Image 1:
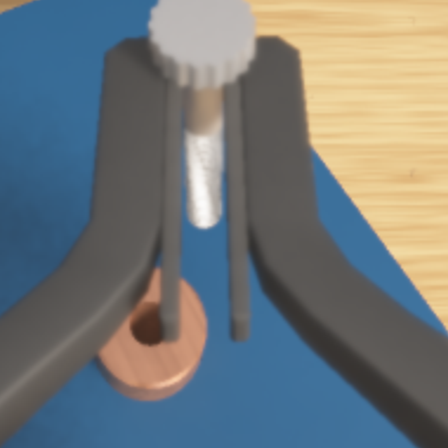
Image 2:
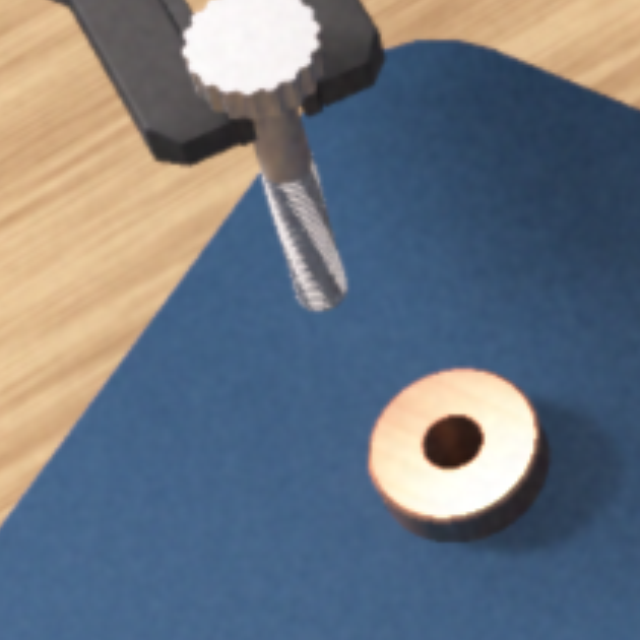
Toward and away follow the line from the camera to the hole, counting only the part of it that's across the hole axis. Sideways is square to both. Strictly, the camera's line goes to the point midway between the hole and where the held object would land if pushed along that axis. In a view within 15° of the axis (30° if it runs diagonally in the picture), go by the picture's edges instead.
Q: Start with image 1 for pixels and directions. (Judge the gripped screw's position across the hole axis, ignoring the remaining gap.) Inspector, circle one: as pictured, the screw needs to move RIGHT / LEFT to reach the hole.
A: Left

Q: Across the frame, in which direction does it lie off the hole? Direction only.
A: right

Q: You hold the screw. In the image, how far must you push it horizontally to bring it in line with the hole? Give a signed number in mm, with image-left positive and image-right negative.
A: +3.9 mm

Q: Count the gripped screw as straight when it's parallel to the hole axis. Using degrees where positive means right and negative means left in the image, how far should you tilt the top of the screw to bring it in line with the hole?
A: 6°

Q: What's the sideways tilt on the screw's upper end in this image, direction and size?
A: Left, 6°

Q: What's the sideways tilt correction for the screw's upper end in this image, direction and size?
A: Right, 6°
